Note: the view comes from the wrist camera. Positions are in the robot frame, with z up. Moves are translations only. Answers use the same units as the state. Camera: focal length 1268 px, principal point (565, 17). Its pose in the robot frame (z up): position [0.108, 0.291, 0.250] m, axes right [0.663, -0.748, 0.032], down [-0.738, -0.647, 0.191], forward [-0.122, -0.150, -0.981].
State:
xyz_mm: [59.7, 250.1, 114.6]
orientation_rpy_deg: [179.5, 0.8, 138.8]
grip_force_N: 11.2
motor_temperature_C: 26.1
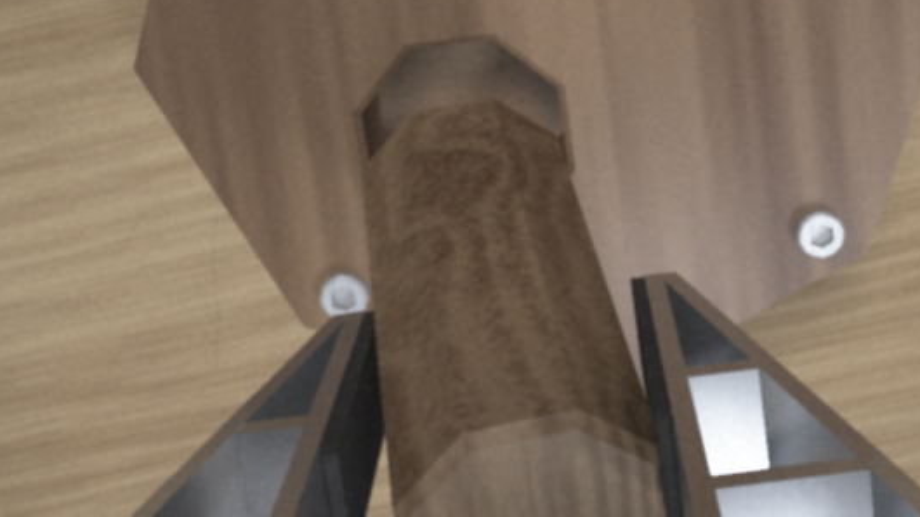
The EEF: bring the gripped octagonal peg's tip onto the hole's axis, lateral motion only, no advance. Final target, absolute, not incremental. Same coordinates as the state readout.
[60.9, 251.6, 114.6]
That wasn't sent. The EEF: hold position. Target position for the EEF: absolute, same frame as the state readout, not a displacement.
[59.7, 250.1, 114.6]
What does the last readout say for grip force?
11.2 N
